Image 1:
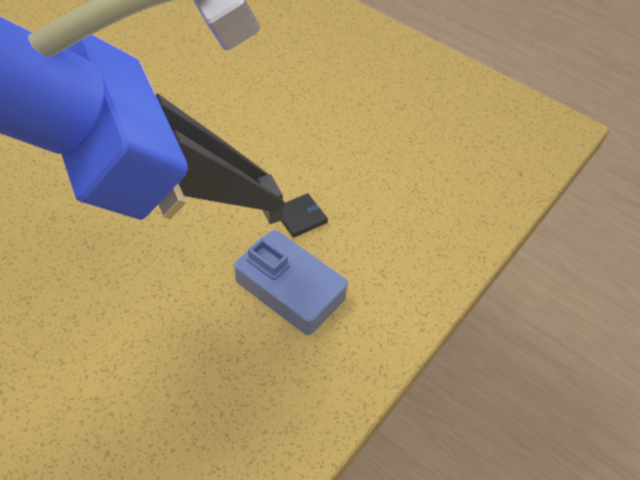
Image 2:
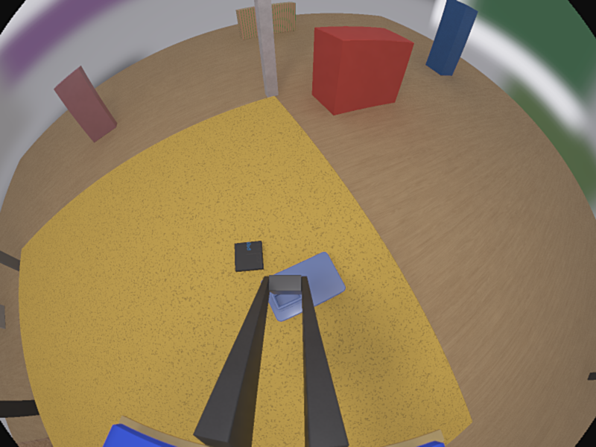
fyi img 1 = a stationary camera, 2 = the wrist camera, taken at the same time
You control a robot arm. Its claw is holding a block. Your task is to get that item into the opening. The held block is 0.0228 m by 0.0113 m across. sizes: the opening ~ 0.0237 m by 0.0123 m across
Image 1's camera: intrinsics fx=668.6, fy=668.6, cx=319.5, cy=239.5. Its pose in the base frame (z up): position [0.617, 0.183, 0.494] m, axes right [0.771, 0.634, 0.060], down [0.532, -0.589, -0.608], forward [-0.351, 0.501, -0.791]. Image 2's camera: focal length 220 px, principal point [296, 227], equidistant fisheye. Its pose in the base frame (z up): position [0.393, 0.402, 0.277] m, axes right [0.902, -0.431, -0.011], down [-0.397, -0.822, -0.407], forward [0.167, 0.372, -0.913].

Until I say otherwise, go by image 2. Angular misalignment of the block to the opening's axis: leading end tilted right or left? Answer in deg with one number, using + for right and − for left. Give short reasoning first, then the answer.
Leading end at [287, 288]
30 mm back along its center line: [284, 282]
If it were straight, that would be at [285, 281]
The difference has a component of 0.6 px left
At about 1.44 px/mm, that's 0.6 / 1.44 = 0.4 mm
Its back end leans asin(0.4 / 30) = 1° that way, so its leading end points right
Answer: 1

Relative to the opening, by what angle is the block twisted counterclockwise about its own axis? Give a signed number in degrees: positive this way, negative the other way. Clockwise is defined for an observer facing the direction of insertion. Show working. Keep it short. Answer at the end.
Across its leading end, its midline runs from [273, 287] to [301, 288]
Matched to the opening, that would run from [275, 293] to [300, 282]
So it's rolled about 26° clockwise
Answer: -26

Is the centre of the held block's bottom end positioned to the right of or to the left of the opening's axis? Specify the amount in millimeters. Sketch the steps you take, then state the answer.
Leading end at [287, 288], opening at [287, 296]
Gap along the axis ≈ 56.1 mm
Pushed straight in, it lands at [290, 295]
Its miss has a component of 3.4 px right
Scale that way ≈ 0.93 px/mm
Offset = 3.4 / 0.93 = 3.7 mm
Answer: 3.7 mm right
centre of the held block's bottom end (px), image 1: [270, 212]
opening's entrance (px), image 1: [268, 252]
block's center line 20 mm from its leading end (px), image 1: [270, 195]
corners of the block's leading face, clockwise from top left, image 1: [258, 204], [272, 199], [283, 220], [269, 225]
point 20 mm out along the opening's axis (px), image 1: [268, 237]
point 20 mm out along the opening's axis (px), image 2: [285, 294]
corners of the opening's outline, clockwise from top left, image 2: [274, 295], [294, 286], [299, 296], [279, 306]
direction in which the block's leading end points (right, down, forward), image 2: [0.02, 0.38, 0.92]
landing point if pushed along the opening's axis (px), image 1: [270, 255]
